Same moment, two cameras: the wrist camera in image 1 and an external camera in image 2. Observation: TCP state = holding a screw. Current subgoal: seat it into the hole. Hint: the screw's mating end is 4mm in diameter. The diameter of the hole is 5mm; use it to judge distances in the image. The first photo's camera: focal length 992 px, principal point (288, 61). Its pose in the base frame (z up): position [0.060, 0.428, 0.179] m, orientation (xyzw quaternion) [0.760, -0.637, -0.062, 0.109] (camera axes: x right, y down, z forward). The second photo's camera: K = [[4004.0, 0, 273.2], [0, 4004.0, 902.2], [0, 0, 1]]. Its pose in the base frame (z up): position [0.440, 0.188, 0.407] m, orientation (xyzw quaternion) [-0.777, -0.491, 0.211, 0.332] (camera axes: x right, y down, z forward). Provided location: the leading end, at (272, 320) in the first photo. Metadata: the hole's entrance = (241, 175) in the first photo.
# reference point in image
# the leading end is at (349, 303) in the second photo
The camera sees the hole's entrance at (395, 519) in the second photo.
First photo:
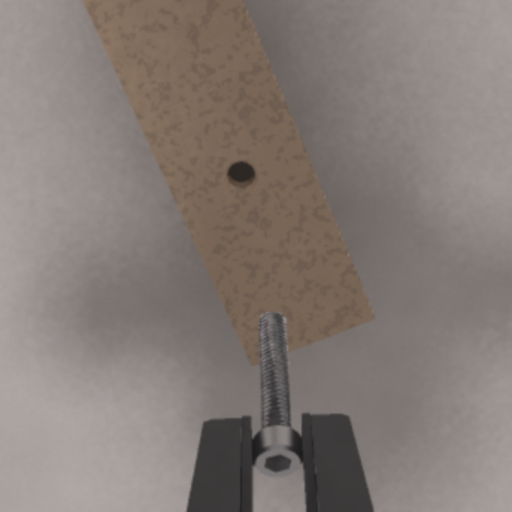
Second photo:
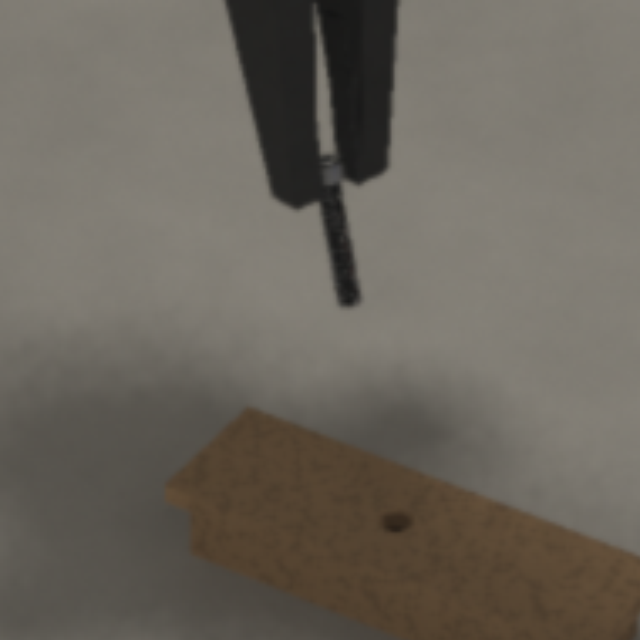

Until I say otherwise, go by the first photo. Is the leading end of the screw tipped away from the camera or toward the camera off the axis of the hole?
Toward

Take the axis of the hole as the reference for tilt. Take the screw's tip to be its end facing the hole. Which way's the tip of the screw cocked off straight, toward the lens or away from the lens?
Toward

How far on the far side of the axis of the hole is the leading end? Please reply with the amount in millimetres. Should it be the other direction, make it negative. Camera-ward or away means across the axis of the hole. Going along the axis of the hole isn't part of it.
+6.9

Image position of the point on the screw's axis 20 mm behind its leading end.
(277, 442)

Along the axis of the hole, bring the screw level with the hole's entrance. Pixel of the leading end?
(266, 211)

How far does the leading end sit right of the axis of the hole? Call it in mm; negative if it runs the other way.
+4.2

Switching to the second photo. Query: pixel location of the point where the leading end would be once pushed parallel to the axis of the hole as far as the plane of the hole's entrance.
(347, 507)

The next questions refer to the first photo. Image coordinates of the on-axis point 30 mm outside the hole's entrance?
(241, 248)

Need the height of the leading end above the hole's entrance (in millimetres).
39.1 mm

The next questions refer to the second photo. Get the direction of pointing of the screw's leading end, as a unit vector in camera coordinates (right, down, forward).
[0.18, 0.86, 0.48]

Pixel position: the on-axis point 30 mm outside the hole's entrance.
(399, 364)

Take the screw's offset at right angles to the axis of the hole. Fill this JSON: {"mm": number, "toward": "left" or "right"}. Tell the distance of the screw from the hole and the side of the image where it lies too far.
{"mm": 7.6, "toward": "left"}
